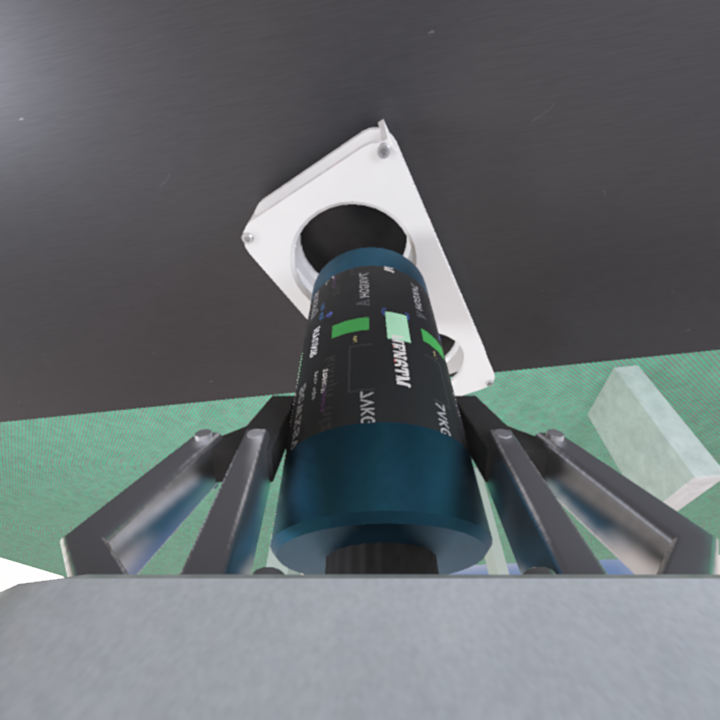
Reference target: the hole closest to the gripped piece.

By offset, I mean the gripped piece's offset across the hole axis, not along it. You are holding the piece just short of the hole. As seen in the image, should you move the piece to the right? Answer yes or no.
No

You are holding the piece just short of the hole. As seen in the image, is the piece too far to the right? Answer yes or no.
Yes

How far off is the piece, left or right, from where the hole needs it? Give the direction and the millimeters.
9 mm right

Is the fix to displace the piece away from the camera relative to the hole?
No

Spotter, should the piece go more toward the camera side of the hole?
Yes
